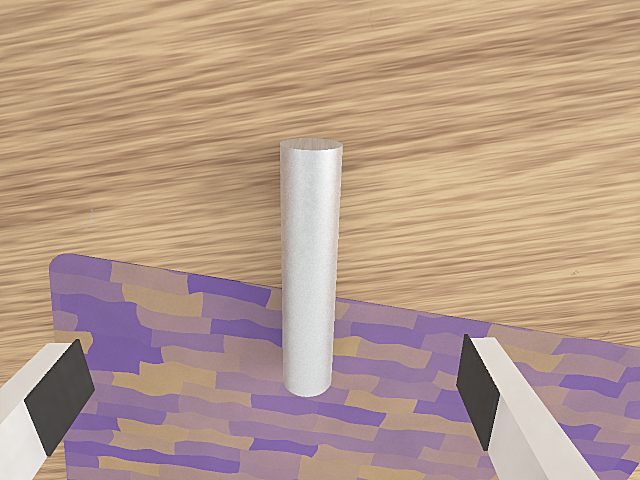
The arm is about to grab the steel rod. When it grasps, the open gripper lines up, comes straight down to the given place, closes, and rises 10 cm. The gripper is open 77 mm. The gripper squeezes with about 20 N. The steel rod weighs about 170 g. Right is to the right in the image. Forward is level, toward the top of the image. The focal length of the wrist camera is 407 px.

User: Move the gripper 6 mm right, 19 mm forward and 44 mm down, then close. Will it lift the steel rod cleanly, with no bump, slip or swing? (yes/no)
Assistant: no
